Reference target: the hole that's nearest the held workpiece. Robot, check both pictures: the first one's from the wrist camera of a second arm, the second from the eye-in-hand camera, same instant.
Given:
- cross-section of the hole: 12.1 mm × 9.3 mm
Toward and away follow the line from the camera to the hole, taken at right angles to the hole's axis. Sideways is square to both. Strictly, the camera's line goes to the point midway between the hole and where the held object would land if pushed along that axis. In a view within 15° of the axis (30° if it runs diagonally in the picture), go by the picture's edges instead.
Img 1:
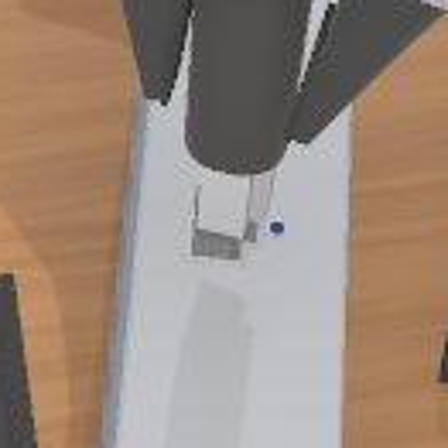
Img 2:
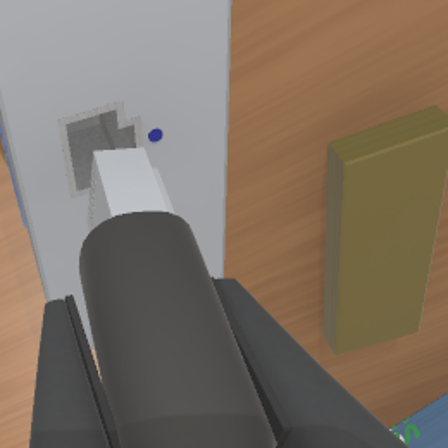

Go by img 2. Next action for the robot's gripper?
Swing the held workpiece's rear end 4° right and 4° away from the camera, pivoting on its tip. Turn it 12° counterclockwise, as seen from its rear end. Shift the held workpiece 0.6 mm left and 1.0 mm toward the camera. Then push it straight in.
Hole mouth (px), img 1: (218, 222)
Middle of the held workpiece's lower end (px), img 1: (229, 201)
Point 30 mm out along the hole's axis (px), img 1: (248, 102)
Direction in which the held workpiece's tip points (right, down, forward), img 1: [0.07, 0.51, 0.86]
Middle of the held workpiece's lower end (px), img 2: (113, 185)
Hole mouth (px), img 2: (95, 152)
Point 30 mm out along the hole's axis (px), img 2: (155, 297)
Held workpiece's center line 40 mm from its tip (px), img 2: (181, 411)
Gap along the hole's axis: 7.3 mm
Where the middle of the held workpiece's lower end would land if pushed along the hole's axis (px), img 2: (101, 155)
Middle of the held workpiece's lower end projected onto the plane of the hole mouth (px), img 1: (223, 228)
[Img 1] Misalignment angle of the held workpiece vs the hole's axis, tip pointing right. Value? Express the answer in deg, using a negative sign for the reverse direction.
+5
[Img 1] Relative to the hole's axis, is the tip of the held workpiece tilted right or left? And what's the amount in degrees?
Right, 5°
